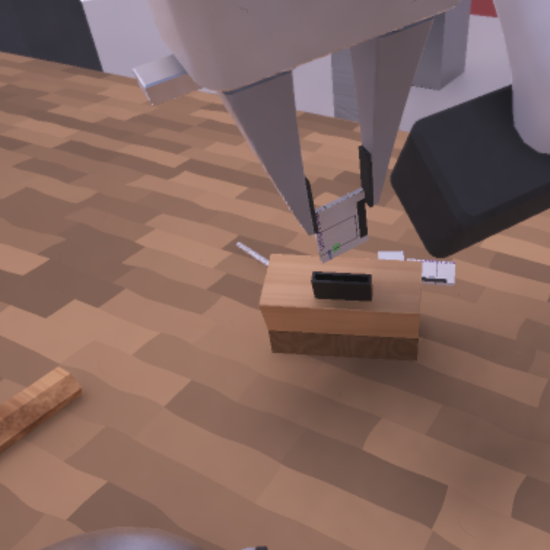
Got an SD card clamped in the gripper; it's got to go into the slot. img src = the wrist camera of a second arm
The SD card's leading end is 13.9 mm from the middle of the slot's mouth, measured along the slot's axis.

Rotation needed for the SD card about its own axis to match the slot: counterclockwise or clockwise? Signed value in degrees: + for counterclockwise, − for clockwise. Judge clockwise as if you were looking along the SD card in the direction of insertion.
-37
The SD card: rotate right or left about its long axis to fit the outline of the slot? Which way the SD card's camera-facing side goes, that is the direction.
Left
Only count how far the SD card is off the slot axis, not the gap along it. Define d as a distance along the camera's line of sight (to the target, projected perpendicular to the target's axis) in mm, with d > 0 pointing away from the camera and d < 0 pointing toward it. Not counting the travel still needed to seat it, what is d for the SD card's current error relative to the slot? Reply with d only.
5
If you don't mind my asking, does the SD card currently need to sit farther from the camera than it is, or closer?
closer
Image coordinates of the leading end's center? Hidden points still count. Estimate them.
[344, 250]
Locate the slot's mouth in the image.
[341, 278]
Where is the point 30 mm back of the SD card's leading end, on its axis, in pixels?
[337, 204]
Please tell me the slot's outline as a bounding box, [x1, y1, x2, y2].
[314, 273, 368, 282]
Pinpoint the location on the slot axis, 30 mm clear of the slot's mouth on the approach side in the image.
[335, 235]
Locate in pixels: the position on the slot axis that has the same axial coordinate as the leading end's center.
[338, 259]
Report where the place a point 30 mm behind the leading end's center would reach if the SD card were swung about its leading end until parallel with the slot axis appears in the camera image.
[338, 203]
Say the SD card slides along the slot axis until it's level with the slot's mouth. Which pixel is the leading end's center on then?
[347, 269]
